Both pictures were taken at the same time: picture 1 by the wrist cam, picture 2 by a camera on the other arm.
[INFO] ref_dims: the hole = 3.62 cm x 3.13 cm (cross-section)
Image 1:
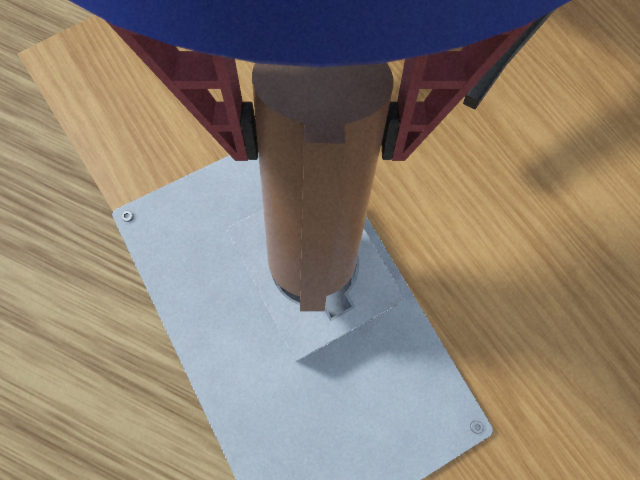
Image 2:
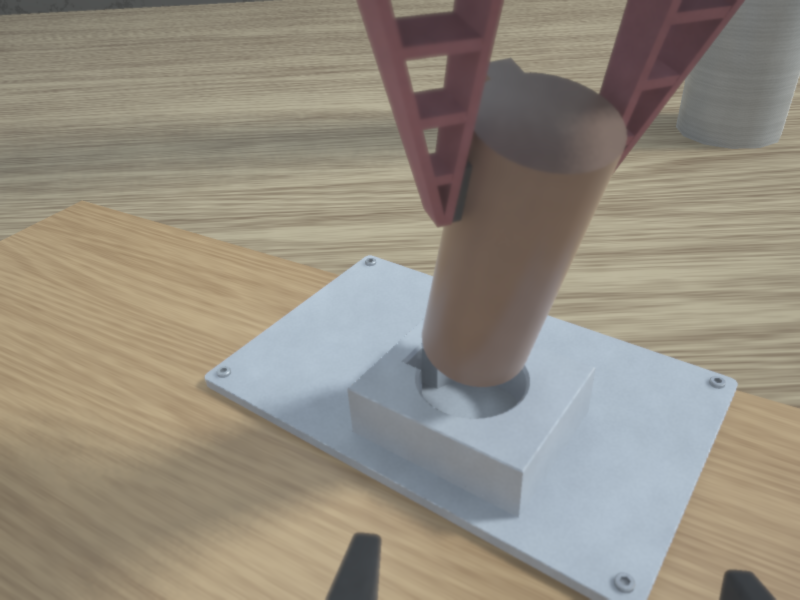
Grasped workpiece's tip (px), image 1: (312, 258)
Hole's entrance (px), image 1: (314, 263)
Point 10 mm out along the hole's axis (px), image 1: (315, 257)
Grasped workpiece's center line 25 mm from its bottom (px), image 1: (314, 215)
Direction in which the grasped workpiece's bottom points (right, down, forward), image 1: [-0.05, 0.55, 0.83]
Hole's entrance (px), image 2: (472, 377)
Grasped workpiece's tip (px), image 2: (475, 339)
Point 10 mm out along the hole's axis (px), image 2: (472, 350)
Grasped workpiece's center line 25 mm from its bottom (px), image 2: (493, 284)
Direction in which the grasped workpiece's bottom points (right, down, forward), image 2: [-0.09, 0.60, 0.79]
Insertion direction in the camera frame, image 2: [0.05, 0.82, 0.58]
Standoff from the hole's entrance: 13 mm
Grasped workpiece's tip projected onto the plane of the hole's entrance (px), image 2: (474, 373)
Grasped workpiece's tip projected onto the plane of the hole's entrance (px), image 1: (311, 265)
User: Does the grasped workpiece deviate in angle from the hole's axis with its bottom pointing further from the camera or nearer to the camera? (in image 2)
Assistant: Further
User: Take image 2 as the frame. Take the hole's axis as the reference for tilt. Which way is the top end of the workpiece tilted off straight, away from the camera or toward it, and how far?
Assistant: Toward the camera, 17 degrees
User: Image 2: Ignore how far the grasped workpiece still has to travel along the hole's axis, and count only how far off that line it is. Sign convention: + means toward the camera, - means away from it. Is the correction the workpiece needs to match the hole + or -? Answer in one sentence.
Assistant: The correction is +.
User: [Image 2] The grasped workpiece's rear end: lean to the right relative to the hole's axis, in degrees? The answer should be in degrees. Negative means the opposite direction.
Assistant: 10
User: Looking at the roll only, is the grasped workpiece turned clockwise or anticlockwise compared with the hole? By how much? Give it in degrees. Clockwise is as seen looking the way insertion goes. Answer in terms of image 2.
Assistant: 29° clockwise
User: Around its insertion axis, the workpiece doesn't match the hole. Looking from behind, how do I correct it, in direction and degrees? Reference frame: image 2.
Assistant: Counter-clockwise by 29°
